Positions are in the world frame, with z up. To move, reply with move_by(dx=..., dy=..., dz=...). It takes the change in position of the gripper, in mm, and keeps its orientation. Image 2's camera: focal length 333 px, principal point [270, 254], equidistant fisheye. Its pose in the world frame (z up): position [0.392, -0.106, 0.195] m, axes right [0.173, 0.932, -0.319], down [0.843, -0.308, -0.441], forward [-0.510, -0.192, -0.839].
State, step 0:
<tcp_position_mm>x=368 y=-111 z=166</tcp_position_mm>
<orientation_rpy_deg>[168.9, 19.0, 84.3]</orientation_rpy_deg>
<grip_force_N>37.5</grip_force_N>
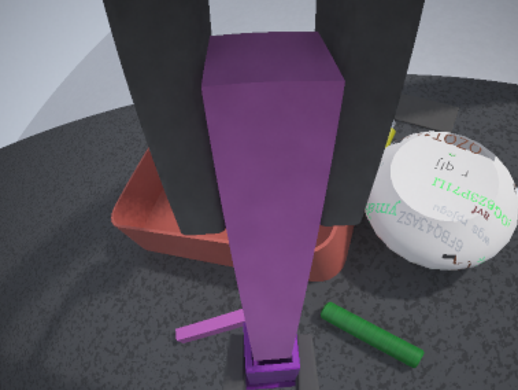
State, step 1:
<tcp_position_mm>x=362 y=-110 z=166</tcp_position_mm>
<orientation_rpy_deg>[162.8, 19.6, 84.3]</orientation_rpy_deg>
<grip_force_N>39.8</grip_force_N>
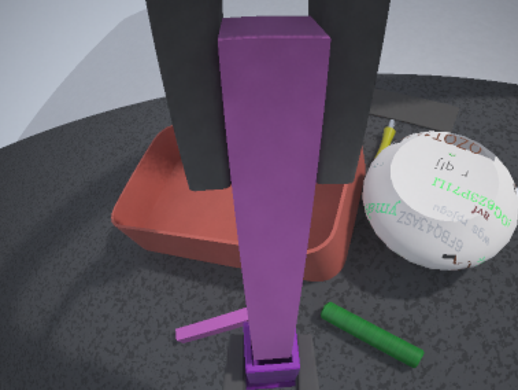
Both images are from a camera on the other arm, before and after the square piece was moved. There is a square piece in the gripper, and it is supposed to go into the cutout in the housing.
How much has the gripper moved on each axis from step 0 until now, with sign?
x=-6 y=1 z=0

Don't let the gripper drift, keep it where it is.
move_by(dx=0, dy=0, dz=0)
